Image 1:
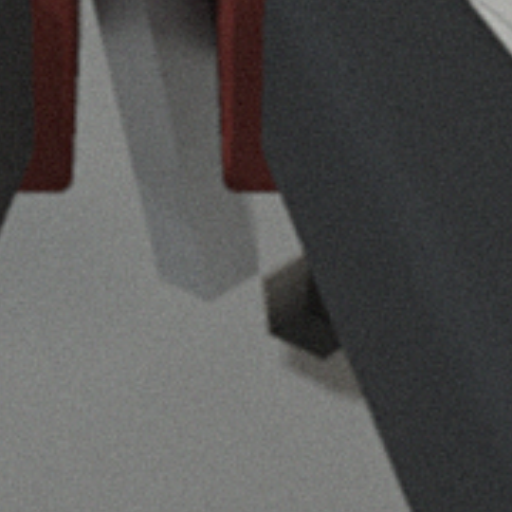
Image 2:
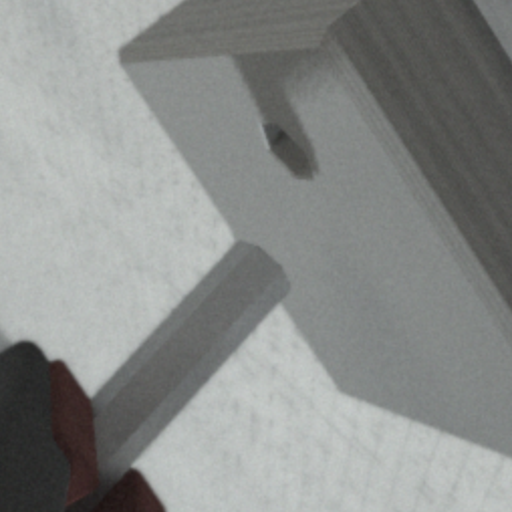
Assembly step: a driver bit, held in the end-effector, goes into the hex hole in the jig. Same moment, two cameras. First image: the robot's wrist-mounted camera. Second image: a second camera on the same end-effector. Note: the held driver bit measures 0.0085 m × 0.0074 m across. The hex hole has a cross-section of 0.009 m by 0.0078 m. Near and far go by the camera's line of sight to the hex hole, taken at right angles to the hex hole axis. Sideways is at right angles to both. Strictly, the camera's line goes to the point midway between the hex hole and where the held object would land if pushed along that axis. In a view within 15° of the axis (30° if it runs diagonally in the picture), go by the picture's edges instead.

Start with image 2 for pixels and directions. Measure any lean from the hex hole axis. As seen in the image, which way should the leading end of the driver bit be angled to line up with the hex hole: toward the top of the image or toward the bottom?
bottom
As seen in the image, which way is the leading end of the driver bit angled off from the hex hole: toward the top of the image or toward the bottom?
top
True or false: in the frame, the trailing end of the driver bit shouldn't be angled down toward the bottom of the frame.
True
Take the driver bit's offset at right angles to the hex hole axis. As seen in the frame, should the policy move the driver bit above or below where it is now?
Above
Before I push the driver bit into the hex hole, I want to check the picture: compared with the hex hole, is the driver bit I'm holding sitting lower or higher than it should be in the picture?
lower
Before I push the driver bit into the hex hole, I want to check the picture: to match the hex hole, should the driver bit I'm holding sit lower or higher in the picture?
higher
